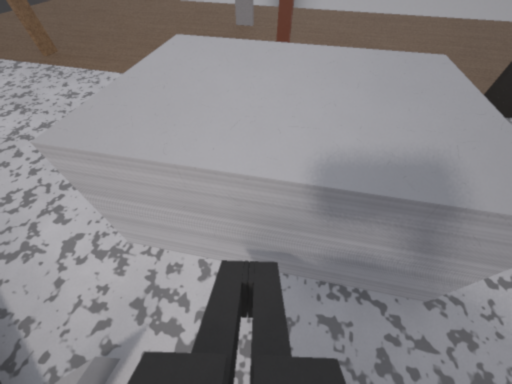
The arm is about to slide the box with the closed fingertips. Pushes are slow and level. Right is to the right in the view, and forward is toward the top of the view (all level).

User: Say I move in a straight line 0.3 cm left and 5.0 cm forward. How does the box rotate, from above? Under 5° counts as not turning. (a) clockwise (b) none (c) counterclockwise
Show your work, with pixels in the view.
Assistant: The push goes from (249, 276) to (245, 197).
In the view, it goes mostly up.
The center of mass is at (284, 150). Projected to the push's height, it's at (283, 155).
The push's line passes left of the center of mass.
Pushing up, left of the center of mass, turns it clockwise.
Answer: a
